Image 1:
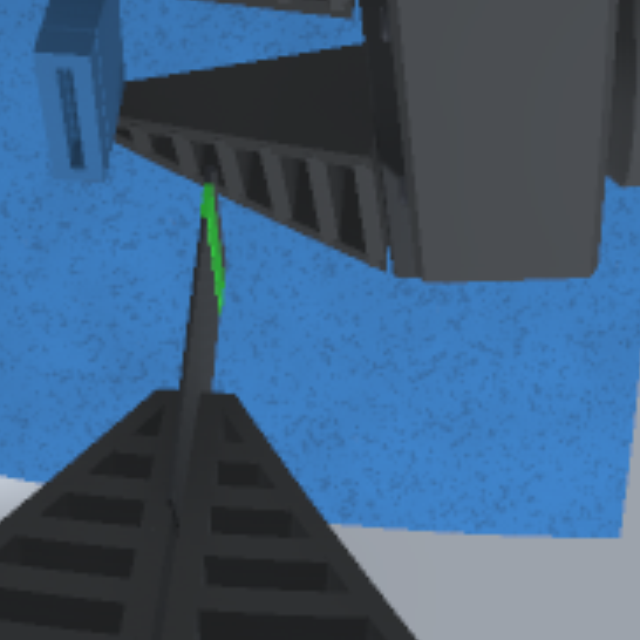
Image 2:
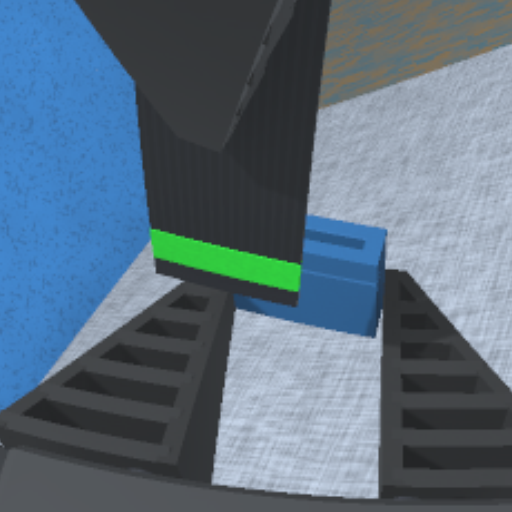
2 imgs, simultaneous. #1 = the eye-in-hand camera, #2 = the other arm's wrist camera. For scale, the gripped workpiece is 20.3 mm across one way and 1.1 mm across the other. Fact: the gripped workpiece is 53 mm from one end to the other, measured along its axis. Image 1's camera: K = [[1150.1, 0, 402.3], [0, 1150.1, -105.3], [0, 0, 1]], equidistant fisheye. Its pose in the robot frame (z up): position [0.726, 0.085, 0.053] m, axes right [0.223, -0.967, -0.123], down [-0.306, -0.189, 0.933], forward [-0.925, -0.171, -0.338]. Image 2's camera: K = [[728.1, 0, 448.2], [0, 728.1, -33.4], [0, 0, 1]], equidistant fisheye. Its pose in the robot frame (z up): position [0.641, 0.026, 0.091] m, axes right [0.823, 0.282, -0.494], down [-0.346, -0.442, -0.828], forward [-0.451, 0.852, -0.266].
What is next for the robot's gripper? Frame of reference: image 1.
Swing the gripped workpiece's rear end 6 degrees to the far side, pivoting on its leading end. Twist it 4 degrees clockwise, as seen from its rear end. Move the gripped workpiece 23.6 mm left. Then guide it straight in.

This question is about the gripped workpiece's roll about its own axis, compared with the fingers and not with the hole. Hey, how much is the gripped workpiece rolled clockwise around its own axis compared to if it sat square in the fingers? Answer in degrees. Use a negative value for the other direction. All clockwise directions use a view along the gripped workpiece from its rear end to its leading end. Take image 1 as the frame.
-4
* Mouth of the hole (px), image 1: (70, 121)
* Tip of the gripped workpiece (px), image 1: (216, 217)
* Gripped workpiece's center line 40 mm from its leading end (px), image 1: (190, 448)
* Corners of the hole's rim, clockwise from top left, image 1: (55, 69), (70, 70), (83, 169), (70, 168)
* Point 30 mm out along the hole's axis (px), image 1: (32, 283)
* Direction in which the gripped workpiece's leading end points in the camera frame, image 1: [-0.04, -0.48, 0.88]
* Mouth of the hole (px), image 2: (303, 232)
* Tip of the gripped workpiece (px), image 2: (226, 288)
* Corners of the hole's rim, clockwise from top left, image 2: (246, 215), (365, 239), (362, 248), (242, 223)
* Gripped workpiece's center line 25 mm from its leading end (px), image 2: (223, 166)
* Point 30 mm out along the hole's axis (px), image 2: (295, 98)
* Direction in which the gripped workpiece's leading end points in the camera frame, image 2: [-0.19, 0.85, 0.48]
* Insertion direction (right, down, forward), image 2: [-0.09, 0.87, 0.48]
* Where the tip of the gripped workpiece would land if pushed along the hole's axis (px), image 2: (237, 336)
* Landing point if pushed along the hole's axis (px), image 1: (223, 151)
